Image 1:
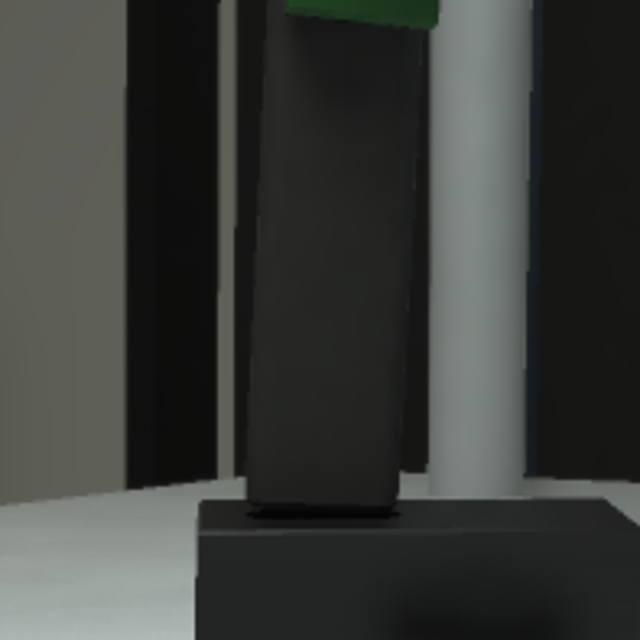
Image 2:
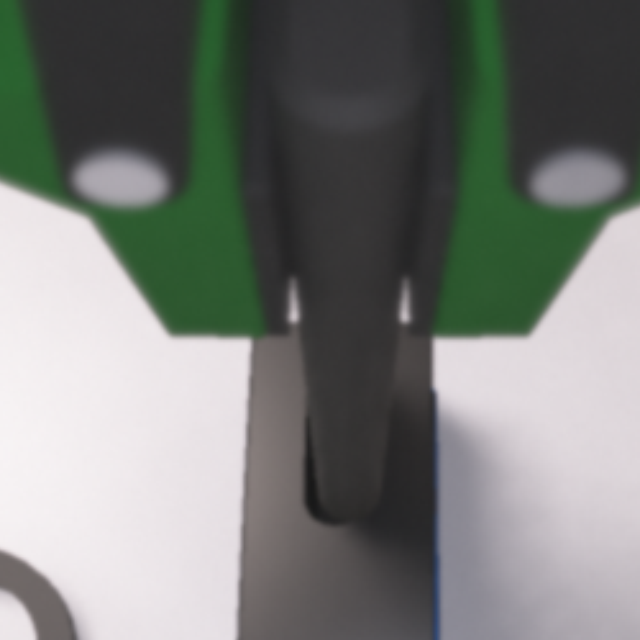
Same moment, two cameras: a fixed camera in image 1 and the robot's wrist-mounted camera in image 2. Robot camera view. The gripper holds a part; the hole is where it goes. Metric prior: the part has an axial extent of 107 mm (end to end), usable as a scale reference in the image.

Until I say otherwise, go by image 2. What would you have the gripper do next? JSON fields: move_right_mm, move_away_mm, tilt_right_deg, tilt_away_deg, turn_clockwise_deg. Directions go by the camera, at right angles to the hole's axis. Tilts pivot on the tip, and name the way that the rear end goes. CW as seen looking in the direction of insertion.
{"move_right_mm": -2.1, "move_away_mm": 0.1, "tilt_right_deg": -2, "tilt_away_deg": 3, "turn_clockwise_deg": 1}
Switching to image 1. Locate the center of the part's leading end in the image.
[321, 508]
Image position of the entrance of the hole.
[324, 514]
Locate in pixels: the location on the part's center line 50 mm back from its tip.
[337, 198]
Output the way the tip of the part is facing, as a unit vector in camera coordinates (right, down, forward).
[-0.06, 1.00, 0.07]
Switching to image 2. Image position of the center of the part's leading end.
[349, 440]
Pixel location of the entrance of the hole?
[335, 443]
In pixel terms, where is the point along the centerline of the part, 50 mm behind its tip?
[349, 313]
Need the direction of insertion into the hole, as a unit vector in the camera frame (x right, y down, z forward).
[0.05, 0.48, 0.88]
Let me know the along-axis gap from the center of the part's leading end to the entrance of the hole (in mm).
0.7 mm
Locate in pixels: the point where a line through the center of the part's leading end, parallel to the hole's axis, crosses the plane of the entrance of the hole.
[349, 441]
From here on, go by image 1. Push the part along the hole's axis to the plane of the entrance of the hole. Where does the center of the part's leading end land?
[321, 512]
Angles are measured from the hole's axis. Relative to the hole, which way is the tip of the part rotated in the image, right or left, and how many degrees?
Left, 2.0 degrees
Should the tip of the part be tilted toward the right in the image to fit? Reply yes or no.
yes
